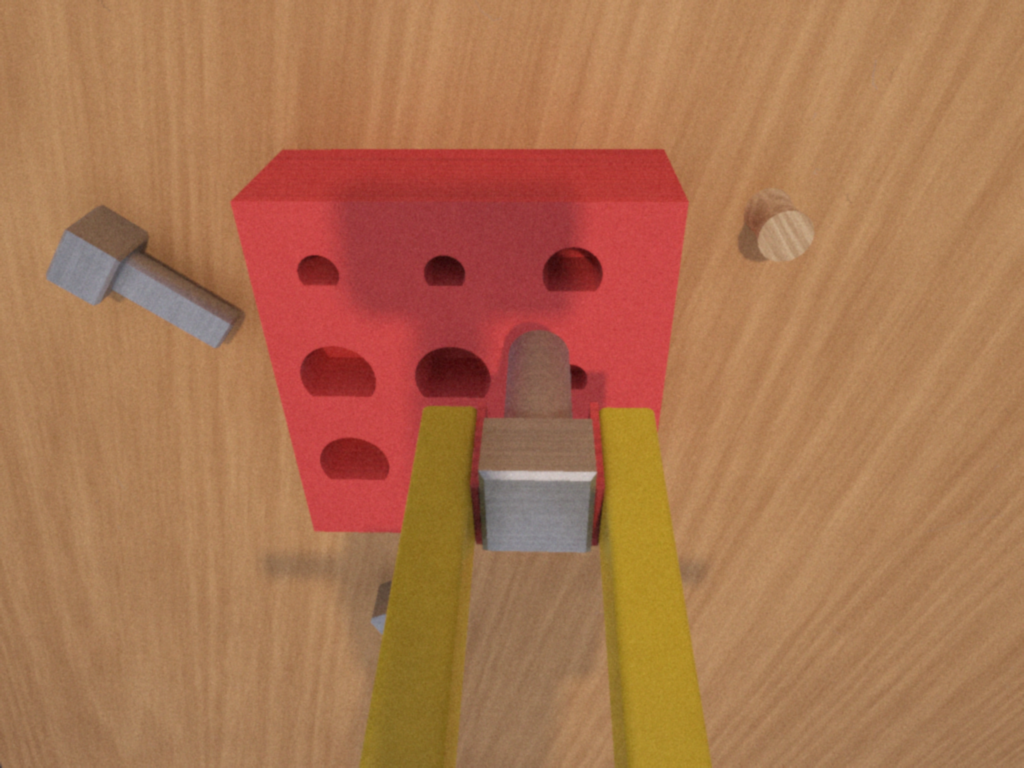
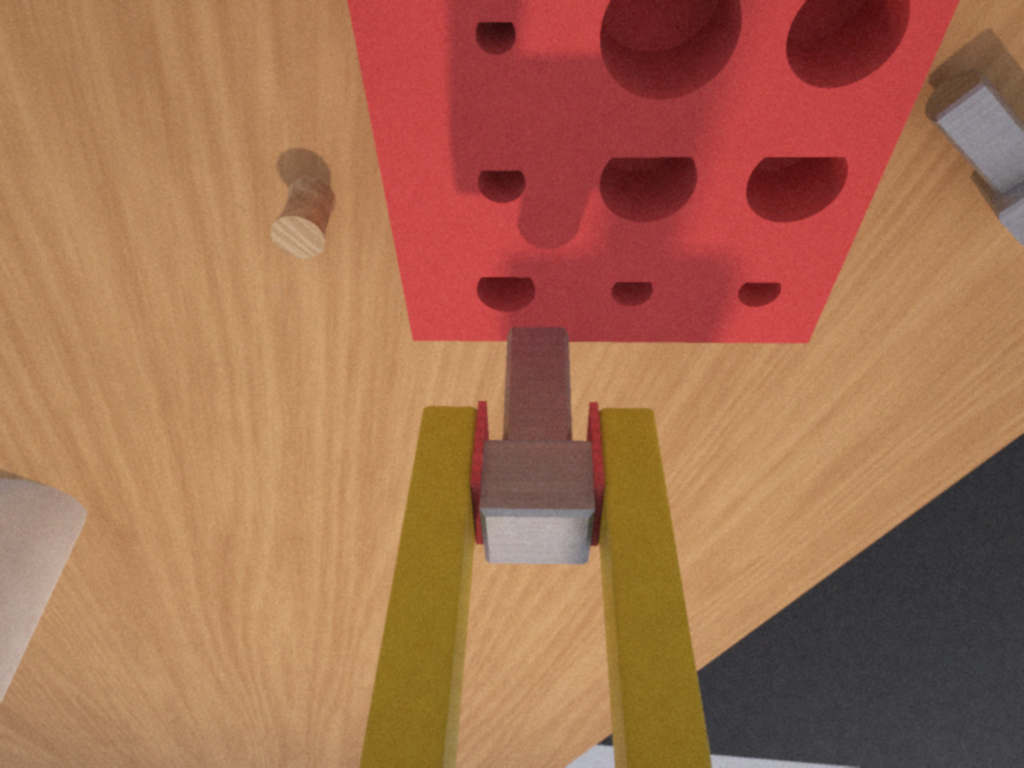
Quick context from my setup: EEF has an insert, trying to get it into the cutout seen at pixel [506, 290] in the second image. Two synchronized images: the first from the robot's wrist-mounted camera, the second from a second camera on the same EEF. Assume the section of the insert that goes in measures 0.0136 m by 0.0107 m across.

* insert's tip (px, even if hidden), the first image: (538, 353)
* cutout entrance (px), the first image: (572, 275)
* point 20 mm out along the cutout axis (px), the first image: (575, 315)
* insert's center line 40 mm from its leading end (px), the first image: (537, 477)
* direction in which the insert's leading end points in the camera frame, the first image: [0.03, -0.58, 0.81]
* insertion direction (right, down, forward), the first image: [0.03, -0.57, 0.82]
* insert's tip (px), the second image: (537, 336)
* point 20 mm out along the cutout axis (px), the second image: (502, 349)
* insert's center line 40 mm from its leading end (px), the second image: (537, 494)
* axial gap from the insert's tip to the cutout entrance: 2.33 cm
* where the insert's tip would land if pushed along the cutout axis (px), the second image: (538, 266)
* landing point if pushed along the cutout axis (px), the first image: (539, 303)
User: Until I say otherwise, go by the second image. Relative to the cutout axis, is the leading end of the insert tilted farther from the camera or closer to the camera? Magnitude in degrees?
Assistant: farther, 1°
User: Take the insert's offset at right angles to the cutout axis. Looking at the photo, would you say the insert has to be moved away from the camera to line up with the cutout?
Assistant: Yes
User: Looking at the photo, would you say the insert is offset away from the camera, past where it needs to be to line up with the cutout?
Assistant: No
